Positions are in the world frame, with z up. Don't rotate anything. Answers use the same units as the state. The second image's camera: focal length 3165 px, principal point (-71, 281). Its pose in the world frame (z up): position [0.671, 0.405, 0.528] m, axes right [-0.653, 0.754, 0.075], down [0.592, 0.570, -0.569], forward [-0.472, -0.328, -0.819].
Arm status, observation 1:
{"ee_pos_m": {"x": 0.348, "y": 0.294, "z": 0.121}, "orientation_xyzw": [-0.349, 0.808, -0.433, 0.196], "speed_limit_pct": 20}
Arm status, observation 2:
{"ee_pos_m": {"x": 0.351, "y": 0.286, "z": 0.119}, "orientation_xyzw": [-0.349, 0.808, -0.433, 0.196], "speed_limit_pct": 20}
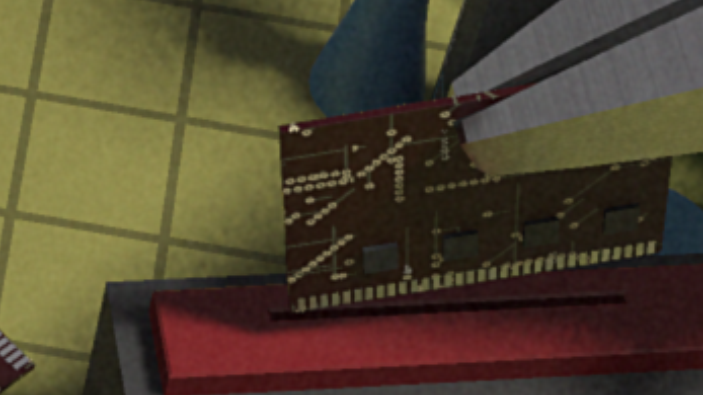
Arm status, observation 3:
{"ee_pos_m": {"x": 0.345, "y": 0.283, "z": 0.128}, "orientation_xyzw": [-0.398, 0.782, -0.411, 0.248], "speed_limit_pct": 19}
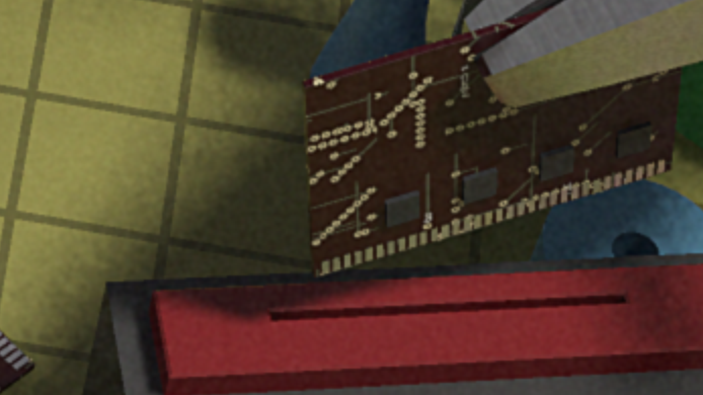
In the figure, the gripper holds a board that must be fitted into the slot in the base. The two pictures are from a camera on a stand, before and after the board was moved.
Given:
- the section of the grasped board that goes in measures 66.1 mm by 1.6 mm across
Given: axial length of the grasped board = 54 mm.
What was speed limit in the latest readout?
19%
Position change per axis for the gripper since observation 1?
{"x": -0.003, "y": -0.011, "z": 0.007}
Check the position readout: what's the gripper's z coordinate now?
0.128
